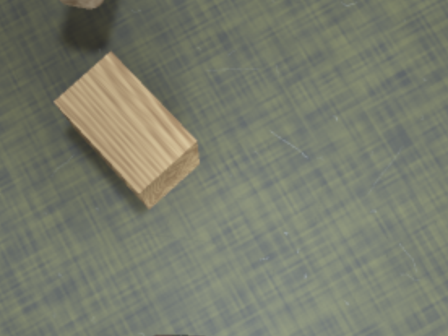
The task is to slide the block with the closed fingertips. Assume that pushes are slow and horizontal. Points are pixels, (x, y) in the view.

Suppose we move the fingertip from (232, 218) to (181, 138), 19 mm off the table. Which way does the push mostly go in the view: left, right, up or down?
up

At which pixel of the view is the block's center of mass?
(131, 134)

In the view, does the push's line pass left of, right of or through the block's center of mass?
Right of it

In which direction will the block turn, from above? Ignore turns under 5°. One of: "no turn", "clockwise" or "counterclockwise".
counterclockwise
